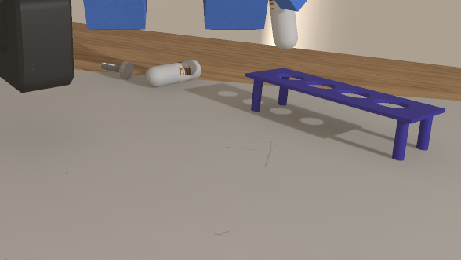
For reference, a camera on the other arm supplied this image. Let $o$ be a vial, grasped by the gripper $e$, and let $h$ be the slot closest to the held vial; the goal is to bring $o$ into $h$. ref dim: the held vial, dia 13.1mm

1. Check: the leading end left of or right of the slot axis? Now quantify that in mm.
3.5 mm left
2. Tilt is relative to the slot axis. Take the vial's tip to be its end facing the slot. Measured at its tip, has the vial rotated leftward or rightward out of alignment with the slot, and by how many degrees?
Rightward, 12.4°
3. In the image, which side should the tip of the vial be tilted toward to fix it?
Left
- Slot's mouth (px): (290, 76)
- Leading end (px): (286, 49)
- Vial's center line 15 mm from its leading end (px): (283, 22)
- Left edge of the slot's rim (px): (277, 75)
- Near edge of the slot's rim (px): (290, 79)
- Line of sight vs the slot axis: 78.2°
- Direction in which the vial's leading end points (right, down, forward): [0.13, 0.99, 0.08]
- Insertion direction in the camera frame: [-0.07, 0.98, 0.16]
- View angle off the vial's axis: 82.4°
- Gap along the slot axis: 15.0 mm
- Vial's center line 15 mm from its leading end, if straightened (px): (289, 22)
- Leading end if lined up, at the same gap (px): (293, 50)
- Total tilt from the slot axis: 12.4°
